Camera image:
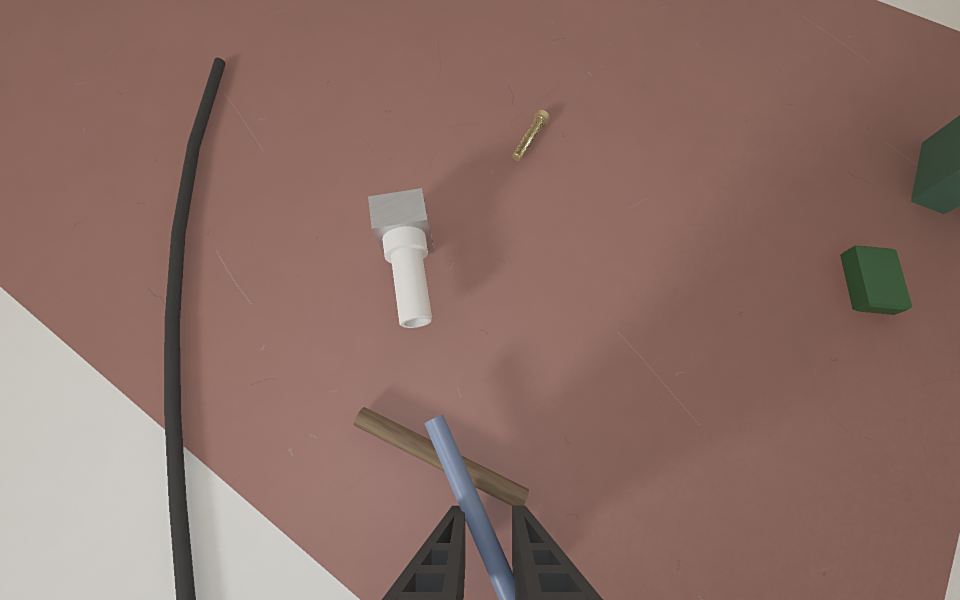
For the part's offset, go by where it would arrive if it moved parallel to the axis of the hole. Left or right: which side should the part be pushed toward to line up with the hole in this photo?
left
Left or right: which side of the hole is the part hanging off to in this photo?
right
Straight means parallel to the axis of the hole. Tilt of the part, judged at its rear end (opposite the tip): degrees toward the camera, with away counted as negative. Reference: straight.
-3°
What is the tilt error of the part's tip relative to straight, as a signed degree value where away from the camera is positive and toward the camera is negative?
-3°
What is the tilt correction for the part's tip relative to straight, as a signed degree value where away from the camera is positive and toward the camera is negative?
+3°
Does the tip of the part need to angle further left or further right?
Further right
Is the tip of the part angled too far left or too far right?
Too far left
